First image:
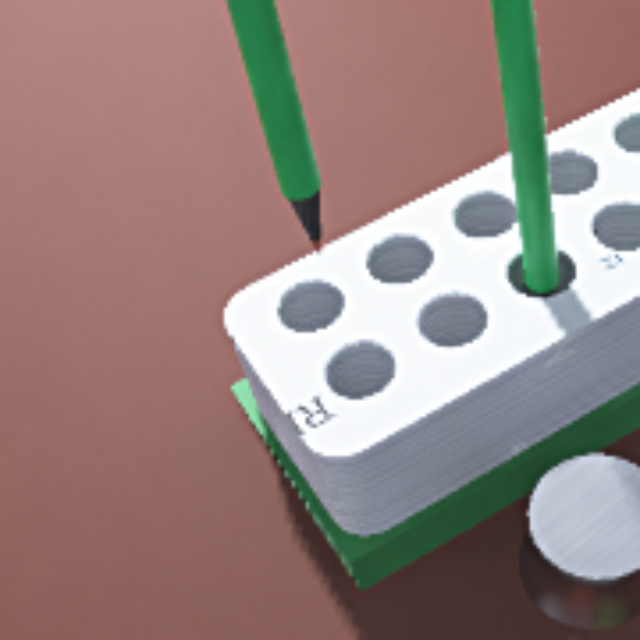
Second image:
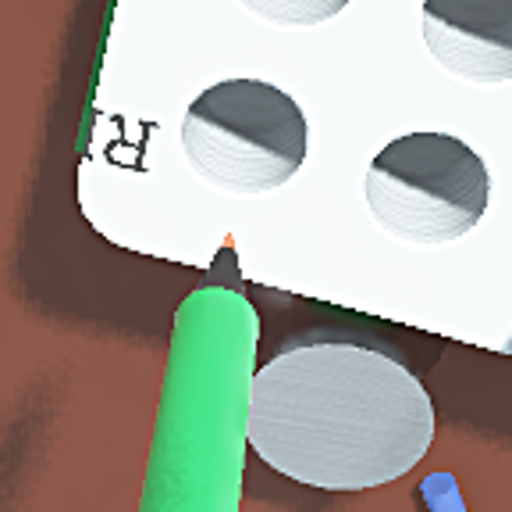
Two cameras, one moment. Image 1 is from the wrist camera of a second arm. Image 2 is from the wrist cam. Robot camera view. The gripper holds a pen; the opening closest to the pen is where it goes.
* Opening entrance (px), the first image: [360, 369]
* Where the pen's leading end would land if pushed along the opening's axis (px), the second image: [246, 114]
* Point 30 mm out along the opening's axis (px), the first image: [334, 276]
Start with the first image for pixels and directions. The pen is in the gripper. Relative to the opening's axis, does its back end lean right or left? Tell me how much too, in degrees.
0 deg
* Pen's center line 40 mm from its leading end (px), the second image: [198, 442]
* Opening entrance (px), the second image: [244, 139]
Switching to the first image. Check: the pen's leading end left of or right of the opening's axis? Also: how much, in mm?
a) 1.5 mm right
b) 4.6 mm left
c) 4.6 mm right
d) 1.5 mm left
d
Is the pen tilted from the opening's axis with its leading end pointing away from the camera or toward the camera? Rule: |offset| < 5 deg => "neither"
neither
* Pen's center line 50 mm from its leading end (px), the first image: [266, 60]
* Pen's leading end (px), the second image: [229, 235]
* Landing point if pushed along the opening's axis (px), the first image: [350, 360]
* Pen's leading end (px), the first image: [320, 254]
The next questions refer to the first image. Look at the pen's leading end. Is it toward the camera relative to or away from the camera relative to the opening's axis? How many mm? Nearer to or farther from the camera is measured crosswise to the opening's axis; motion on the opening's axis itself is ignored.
Away, 3.1 mm
